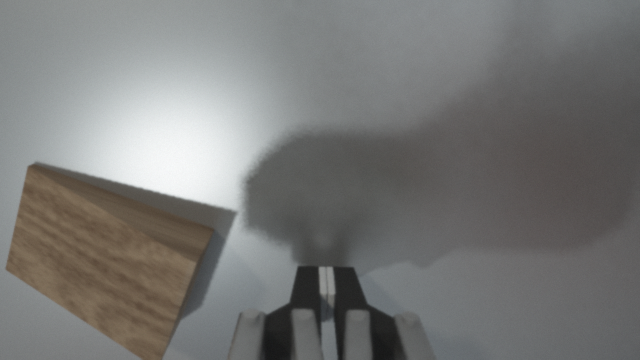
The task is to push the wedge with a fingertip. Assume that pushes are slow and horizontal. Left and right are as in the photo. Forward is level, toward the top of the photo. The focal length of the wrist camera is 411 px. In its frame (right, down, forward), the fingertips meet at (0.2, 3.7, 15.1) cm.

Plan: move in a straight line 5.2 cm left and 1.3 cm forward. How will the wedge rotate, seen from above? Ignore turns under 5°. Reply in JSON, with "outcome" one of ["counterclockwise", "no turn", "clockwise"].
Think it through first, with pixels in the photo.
The push goes from (325, 280) to (180, 250).
In the photo, it goes mostly left.
The center of mass is at (124, 267).
The push's line passes above the center of mass.
Pushing left, above the center of mass, turns it counterclockwise.
Answer: {"outcome": "counterclockwise"}
